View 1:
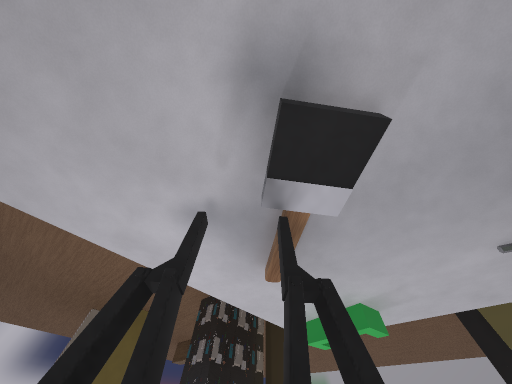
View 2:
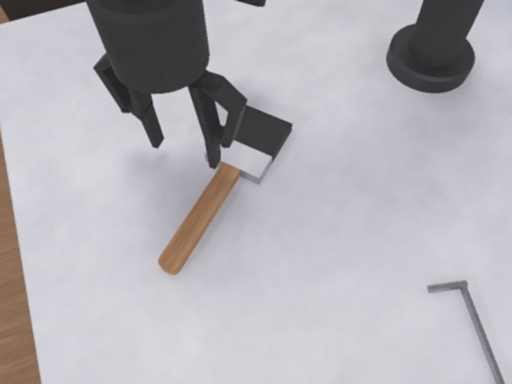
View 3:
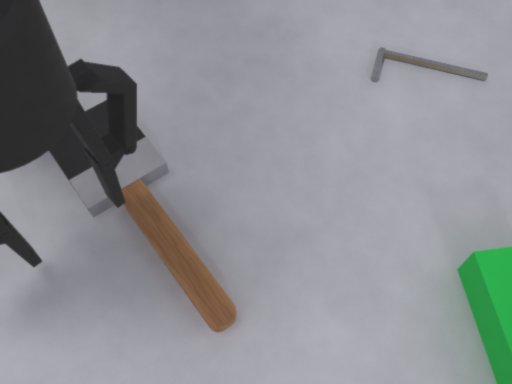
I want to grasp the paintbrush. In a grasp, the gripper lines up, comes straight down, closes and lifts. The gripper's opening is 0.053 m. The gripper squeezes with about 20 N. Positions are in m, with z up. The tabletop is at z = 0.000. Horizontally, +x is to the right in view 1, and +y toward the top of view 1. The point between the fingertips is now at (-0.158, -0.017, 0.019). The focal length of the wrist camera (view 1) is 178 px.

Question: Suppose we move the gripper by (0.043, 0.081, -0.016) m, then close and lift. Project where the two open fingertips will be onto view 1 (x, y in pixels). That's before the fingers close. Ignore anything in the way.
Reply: (268, 91) and (367, 97)

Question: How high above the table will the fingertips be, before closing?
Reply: 0.003 m

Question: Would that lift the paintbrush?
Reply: No.
